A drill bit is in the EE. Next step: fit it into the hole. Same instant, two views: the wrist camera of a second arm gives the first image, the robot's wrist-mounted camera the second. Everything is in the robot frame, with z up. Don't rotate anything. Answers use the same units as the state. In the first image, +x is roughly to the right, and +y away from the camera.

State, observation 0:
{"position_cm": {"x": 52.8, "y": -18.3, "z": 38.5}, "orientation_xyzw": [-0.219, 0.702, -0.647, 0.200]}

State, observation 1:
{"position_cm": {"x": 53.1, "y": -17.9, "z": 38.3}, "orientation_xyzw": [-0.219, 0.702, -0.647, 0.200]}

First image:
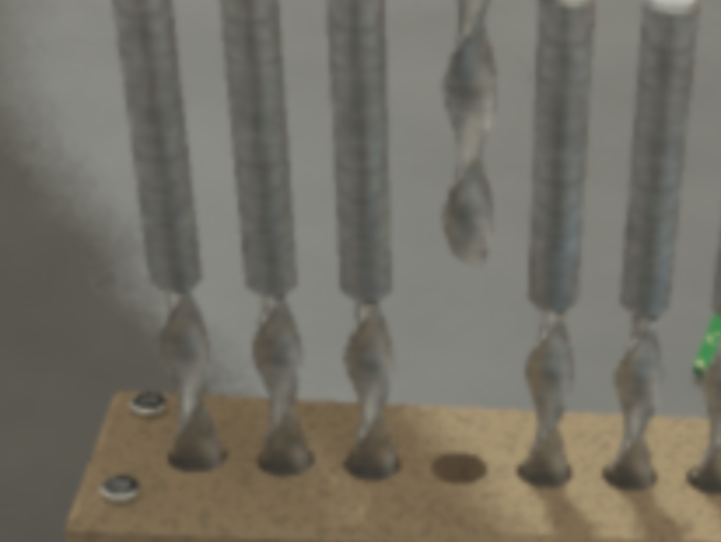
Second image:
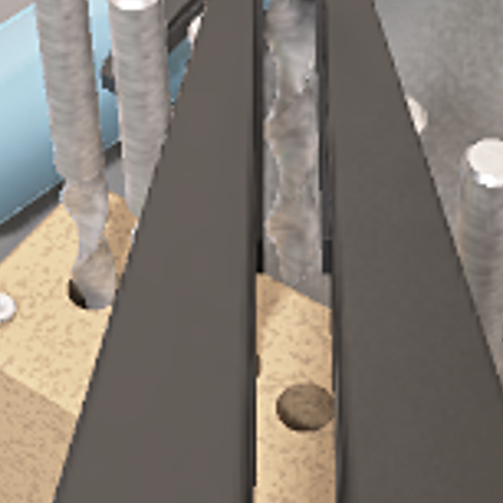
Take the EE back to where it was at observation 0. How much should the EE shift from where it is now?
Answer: {"x": -0.3, "y": -0.4, "z": 0.2}
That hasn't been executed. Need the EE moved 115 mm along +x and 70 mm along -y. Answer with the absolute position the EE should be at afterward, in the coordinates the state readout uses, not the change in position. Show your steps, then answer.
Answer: Now at {"x": 53.1, "y": -17.9, "z": 38.3}
Move by {"x": 11.5, "y": -7.0, "z": 0.0}
x: 53.1 + 11.5 = 64.6
y: -17.9 - 7.0 = -24.9
z: 38.3 + 0.0 = 38.3
Final answer: {"x": 64.6, "y": -24.9, "z": 38.3}
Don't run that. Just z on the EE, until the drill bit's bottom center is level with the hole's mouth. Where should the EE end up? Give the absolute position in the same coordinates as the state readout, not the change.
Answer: {"x": 53.1, "y": -17.9, "z": 35.6}
